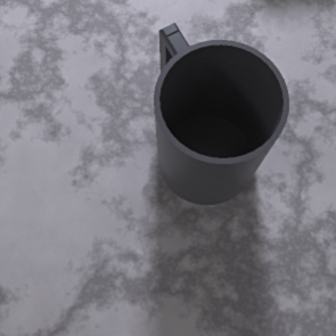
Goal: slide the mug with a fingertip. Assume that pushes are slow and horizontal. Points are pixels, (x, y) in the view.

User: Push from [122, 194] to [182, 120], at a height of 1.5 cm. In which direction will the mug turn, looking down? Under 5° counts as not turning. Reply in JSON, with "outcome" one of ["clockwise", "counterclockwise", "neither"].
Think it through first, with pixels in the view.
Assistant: In the view, it goes mostly up.
The center of mass is at [207, 130]. Projected to the push's height, it's at [204, 145].
The push's line passes left of the center of mass.
Pushing up, left of the center of mass, turns it clockwise.
Answer: {"outcome": "clockwise"}
